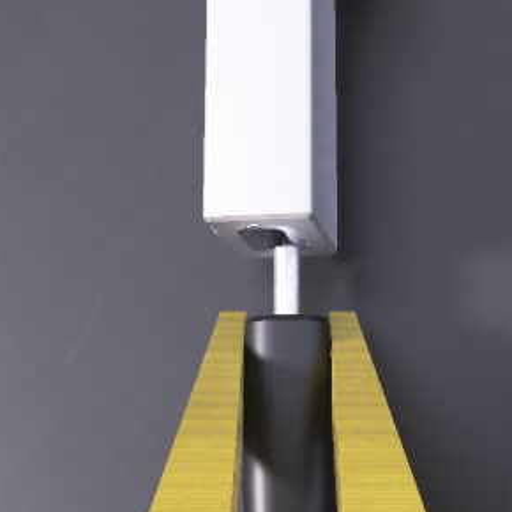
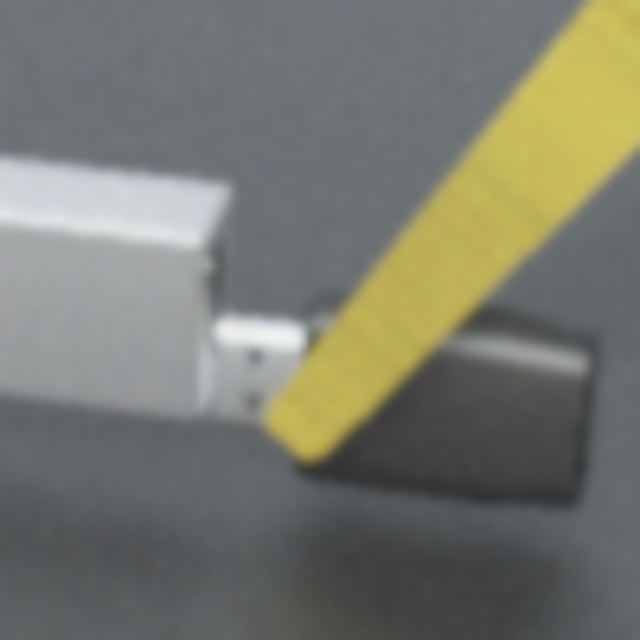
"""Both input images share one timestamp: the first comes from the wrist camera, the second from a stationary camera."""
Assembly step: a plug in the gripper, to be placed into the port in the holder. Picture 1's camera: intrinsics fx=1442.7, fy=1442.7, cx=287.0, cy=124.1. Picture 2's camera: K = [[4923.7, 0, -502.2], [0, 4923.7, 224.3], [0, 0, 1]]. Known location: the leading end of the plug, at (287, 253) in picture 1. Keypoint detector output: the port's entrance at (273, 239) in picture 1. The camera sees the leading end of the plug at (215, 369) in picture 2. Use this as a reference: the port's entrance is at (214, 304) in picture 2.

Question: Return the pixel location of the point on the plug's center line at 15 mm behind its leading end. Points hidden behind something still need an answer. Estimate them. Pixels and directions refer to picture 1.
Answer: (287, 414)
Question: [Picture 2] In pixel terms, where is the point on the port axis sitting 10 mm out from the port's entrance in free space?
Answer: (346, 321)
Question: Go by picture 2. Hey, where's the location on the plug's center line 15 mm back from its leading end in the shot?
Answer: (413, 395)
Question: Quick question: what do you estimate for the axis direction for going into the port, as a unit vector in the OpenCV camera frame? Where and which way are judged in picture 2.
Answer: [-0.94, -0.12, 0.33]
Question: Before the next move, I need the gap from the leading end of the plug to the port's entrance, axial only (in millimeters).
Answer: 0.1
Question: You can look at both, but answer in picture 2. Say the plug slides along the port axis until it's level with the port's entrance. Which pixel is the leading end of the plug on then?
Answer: (213, 369)
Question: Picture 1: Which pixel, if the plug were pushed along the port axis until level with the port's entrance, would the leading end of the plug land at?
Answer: (287, 252)
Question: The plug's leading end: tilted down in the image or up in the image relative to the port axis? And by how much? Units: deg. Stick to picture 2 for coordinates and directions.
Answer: 0.0°
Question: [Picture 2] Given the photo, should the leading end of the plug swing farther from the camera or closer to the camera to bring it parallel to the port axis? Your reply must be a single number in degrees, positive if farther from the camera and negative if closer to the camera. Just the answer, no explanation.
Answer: 0.0
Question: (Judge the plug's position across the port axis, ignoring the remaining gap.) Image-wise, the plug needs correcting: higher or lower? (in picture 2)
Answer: Higher
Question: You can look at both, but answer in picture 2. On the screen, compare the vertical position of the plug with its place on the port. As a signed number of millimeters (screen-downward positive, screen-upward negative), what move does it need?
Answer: -4.8 mm
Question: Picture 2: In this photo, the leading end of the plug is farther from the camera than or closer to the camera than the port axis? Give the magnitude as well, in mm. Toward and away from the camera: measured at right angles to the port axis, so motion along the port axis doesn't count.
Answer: 2.8 mm farther
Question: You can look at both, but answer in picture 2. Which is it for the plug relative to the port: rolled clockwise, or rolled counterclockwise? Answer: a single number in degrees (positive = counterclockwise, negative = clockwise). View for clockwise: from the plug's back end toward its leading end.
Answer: -10.1
